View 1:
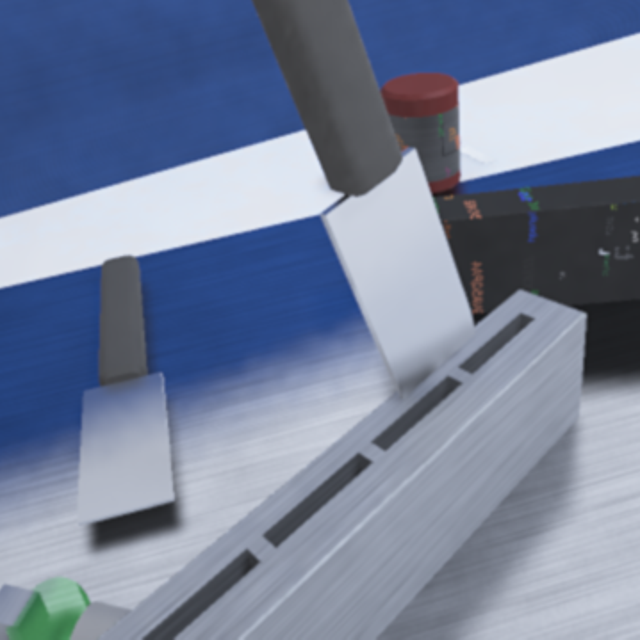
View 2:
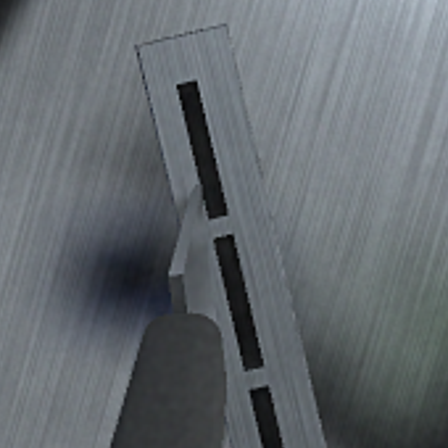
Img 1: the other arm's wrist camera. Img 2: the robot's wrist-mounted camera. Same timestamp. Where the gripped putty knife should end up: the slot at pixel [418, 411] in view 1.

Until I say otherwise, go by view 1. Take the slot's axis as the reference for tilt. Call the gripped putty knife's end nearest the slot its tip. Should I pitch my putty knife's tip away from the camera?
No.

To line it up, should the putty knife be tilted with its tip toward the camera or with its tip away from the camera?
Tilt it 3.9° with its tip toward the camera.

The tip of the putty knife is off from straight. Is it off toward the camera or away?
away

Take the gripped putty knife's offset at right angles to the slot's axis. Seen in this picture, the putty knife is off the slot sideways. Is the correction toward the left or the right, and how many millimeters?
Toward the left, 5.6 mm

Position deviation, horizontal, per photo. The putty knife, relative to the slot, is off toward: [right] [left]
Right

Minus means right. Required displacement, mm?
5.6 mm

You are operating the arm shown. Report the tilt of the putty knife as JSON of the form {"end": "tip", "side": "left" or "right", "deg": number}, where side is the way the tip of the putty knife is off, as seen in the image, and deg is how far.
{"end": "tip", "side": "right", "deg": 13.5}

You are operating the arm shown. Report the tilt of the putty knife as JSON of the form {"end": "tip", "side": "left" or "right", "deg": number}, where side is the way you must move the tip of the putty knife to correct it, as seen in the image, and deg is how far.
{"end": "tip", "side": "left", "deg": 13.5}

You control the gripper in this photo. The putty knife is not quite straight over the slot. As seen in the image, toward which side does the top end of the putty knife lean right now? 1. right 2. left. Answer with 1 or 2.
2

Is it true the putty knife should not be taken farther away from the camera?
Yes

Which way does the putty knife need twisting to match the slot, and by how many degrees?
Counterclockwise, 7.1°
